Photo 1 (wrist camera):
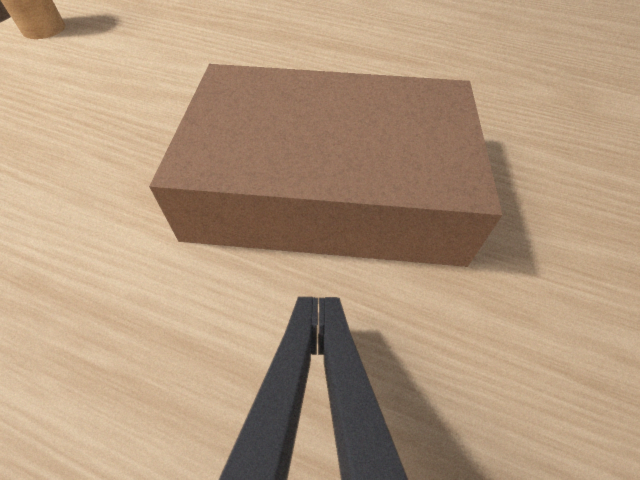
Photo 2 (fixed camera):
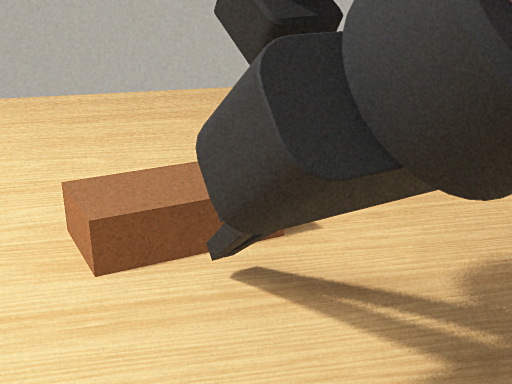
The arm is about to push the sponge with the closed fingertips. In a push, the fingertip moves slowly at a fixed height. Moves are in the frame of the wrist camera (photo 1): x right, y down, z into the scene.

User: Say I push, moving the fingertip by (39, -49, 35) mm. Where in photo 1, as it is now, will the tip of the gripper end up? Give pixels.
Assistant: (420, 165)

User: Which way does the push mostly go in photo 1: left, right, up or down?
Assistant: up

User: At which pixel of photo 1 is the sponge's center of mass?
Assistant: (329, 158)

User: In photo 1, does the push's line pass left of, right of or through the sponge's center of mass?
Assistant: Right of it

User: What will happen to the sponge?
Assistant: It slides, and turns counterclockwise by about 30° (seen from above).

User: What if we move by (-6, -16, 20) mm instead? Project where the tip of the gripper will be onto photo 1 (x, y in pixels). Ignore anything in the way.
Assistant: (300, 254)

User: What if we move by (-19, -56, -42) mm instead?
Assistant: (207, 35)
